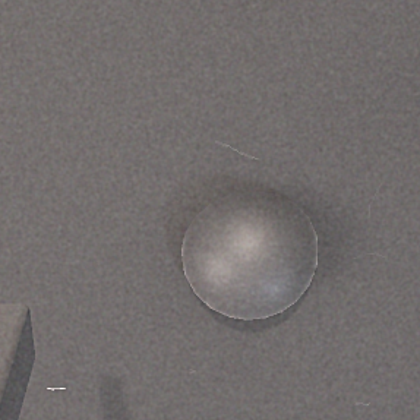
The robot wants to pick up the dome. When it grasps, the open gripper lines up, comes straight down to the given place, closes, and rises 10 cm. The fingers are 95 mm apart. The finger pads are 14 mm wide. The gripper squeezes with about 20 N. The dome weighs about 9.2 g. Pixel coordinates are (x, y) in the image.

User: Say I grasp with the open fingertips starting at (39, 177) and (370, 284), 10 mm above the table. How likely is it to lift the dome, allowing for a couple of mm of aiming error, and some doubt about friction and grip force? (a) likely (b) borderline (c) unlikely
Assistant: b
